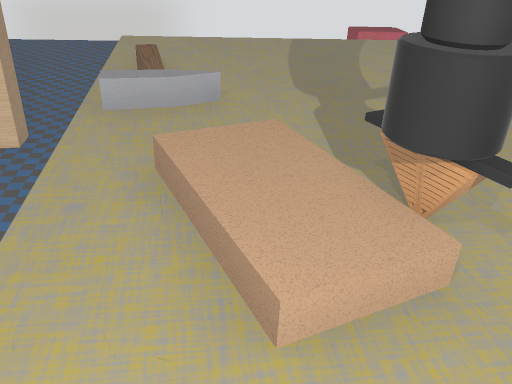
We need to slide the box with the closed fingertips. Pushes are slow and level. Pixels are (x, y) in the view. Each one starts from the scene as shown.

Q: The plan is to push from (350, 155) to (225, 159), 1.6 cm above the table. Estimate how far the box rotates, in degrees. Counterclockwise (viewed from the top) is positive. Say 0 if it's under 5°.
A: 33

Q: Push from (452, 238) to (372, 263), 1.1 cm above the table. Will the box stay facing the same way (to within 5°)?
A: No.

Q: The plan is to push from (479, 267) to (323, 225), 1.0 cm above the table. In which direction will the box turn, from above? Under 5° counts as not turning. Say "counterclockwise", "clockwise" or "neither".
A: clockwise

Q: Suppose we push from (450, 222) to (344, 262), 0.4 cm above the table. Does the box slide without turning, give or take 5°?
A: No.

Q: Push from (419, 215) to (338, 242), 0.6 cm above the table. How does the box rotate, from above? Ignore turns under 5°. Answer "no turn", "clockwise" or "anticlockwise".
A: clockwise
